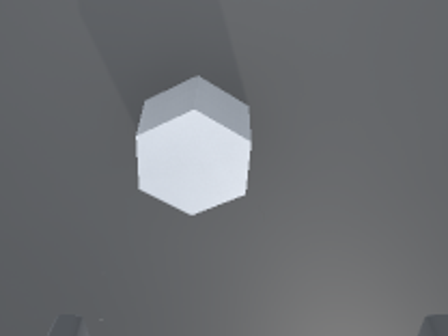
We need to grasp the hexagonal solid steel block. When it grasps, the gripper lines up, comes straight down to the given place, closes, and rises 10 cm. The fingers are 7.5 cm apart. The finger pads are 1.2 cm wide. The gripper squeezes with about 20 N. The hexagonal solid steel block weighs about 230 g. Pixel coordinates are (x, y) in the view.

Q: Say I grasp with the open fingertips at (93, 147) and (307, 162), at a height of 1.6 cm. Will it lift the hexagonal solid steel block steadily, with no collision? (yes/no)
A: yes
